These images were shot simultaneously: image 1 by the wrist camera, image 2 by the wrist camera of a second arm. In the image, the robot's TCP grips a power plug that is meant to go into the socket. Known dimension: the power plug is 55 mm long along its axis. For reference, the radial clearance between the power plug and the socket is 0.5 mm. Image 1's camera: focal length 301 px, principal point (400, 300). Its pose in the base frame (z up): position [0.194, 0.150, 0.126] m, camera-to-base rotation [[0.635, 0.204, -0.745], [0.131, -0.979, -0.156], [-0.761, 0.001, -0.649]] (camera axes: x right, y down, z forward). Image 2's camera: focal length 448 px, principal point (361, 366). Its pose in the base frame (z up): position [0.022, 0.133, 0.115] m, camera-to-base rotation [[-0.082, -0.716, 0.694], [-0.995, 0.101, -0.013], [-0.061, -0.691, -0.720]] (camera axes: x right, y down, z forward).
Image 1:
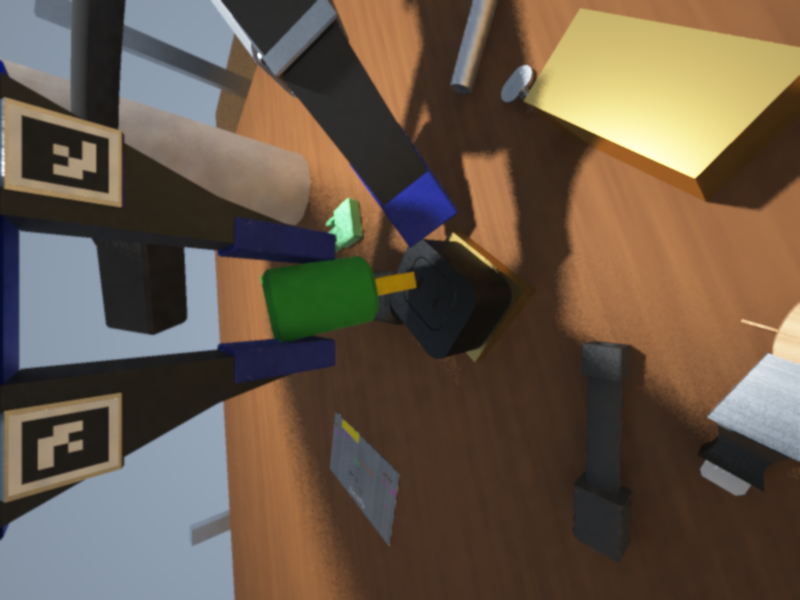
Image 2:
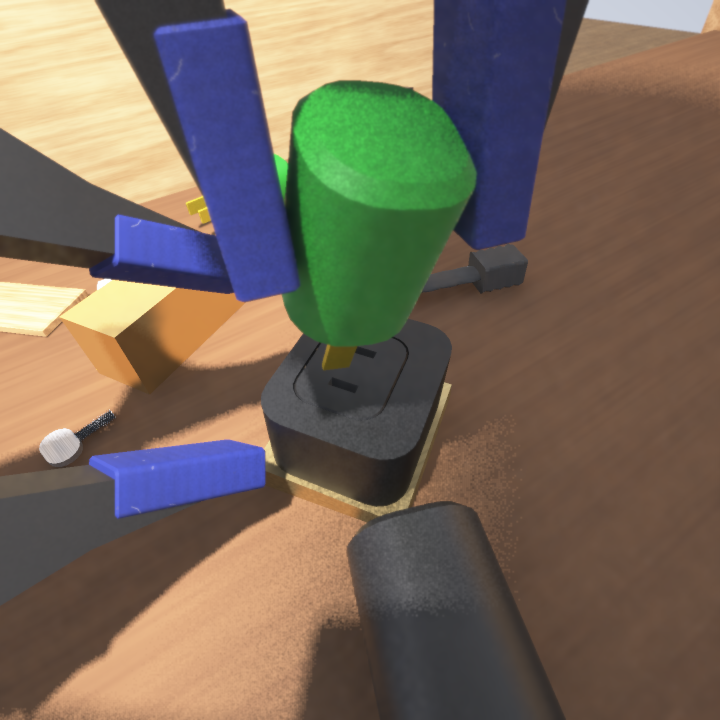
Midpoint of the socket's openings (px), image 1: (427, 293)
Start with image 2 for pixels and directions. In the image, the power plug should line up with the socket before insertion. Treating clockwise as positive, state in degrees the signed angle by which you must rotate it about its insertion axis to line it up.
+38°
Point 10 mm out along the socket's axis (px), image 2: (353, 340)
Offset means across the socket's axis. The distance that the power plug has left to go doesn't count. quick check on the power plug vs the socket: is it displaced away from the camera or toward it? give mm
toward the camera, 1.5 mm
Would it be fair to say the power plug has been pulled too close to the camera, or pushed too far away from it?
pulled
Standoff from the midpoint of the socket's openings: 10.3 mm
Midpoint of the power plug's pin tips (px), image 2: (329, 344)
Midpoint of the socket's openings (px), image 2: (353, 367)
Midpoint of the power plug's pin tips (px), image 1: (408, 280)
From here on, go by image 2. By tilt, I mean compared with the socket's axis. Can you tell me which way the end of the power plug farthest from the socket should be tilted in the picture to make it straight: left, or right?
Left
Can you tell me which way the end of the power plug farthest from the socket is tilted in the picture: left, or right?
Right
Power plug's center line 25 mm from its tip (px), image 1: (350, 291)
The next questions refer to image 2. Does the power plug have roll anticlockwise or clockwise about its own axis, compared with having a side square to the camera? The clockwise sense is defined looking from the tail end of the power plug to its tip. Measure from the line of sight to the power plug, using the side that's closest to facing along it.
Anticlockwise
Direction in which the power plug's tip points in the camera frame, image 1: [0.90, -0.20, 0.39]
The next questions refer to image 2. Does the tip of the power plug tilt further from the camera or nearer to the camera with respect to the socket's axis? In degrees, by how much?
12° further
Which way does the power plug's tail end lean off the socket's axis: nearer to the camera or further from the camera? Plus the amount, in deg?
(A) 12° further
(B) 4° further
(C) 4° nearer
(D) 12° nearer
D
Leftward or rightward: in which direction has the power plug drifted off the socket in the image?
Leftward
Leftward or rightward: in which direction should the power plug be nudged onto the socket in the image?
Rightward
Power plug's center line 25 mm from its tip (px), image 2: (349, 273)
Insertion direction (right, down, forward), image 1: [0.79, -0.07, 0.60]
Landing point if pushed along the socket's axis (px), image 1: (426, 279)
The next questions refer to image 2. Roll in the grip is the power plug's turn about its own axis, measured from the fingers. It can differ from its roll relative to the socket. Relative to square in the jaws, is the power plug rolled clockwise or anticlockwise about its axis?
Clockwise
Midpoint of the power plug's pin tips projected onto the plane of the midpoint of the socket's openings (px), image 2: (330, 372)
